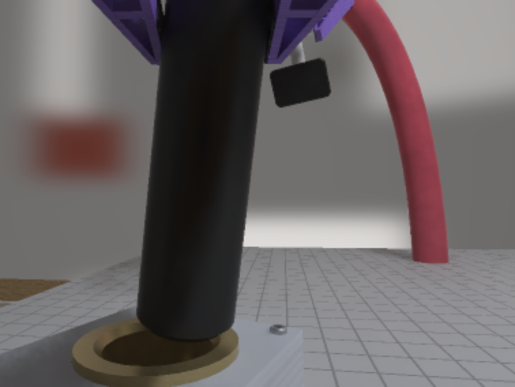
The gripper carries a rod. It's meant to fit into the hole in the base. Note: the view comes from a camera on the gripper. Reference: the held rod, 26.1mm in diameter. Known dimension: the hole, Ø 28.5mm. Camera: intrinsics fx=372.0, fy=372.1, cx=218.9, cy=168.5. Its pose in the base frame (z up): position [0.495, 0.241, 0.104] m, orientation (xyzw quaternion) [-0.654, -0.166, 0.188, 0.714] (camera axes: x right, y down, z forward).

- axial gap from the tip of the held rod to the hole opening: 4.4 mm
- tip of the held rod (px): (185, 319)
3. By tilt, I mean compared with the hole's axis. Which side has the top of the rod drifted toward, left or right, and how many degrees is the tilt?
Right, 5°
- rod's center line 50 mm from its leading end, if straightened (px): (185, 134)
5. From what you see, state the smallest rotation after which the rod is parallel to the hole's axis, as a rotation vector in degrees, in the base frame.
[-5, -10, 0]
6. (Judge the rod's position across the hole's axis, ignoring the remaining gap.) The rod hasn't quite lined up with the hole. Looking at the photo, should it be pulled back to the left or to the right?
It should be pulled back to the left.
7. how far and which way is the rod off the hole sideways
7.0 mm right
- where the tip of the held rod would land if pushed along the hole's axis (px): (185, 336)
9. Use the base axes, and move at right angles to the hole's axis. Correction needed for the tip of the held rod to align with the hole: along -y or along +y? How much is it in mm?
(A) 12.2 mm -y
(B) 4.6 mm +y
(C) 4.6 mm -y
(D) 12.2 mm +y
C
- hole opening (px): (158, 339)
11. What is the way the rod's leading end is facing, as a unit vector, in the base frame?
[-0.18, 0.08, -0.98]
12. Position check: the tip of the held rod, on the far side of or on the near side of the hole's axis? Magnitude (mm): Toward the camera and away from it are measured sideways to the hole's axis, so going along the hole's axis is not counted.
far side, 0.5 mm
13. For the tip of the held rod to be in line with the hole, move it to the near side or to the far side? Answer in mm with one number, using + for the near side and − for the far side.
+0.5
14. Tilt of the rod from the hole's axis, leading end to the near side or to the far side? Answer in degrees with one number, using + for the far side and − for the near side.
+10
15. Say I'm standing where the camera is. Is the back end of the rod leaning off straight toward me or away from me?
Toward
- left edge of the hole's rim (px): (102, 342)
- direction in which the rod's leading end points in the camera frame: [-0.11, 0.99, 0.07]
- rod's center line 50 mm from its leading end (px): (204, 132)
